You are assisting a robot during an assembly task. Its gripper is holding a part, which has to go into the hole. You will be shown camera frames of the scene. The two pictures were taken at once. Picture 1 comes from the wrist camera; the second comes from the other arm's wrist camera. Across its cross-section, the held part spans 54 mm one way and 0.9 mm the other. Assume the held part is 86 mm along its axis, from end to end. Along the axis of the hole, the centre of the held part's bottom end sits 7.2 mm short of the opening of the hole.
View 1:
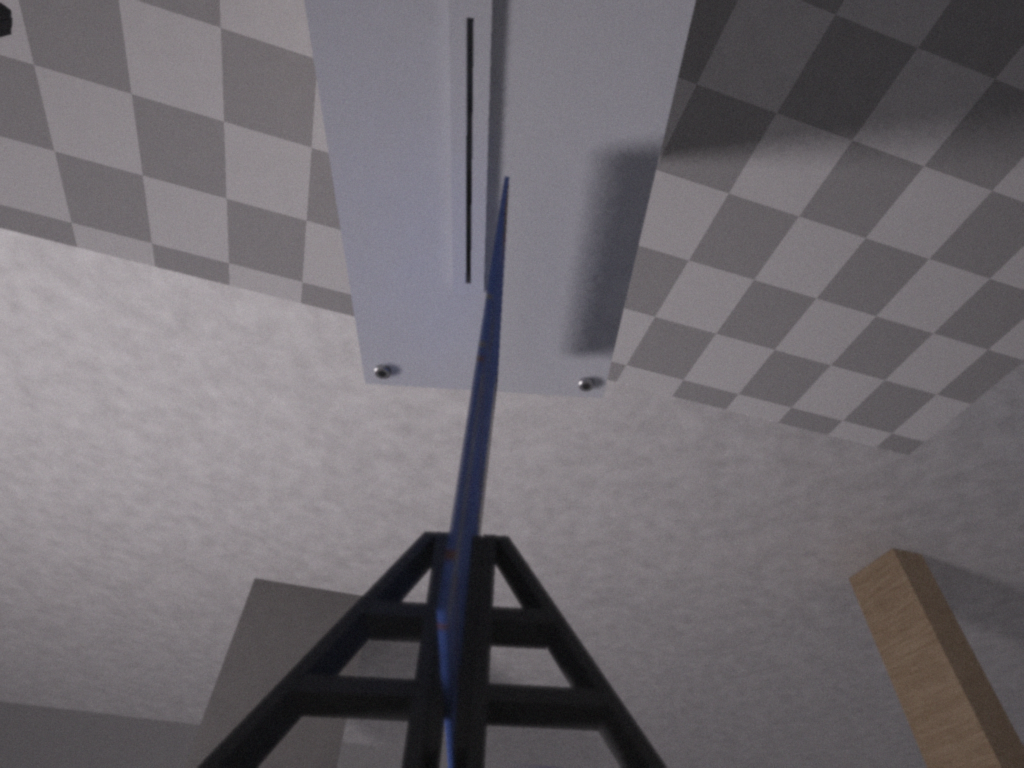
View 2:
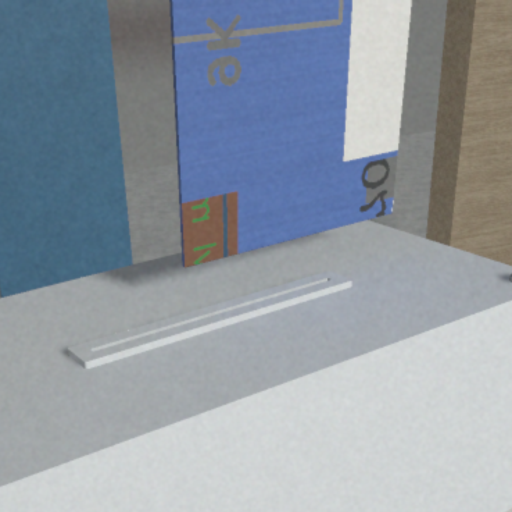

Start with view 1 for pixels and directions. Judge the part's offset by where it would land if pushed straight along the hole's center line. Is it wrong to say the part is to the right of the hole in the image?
No

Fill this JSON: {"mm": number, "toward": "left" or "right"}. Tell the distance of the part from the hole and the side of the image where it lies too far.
{"mm": 9.7, "toward": "right"}

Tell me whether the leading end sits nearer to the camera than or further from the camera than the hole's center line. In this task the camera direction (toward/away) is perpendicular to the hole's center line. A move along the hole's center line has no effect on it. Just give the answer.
further

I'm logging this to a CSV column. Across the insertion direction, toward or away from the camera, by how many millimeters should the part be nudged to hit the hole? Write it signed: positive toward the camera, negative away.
23.5

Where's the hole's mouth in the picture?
(469, 171)

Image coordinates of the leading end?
(500, 292)

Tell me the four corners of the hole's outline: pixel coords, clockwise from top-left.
(466, 24), (473, 25), (470, 279), (465, 279)

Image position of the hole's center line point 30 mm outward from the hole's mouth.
(454, 248)

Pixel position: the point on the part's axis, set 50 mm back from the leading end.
(478, 471)

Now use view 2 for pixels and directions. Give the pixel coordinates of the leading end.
(294, 238)

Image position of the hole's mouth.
(220, 311)

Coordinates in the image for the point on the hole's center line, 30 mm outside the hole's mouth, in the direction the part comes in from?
(213, 148)

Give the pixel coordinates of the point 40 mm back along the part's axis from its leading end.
(300, 23)

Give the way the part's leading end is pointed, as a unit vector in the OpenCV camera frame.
[0.03, 0.85, 0.53]

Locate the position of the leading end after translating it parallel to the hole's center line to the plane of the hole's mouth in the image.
(294, 271)

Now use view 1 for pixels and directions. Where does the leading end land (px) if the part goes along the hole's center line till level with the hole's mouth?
(502, 274)
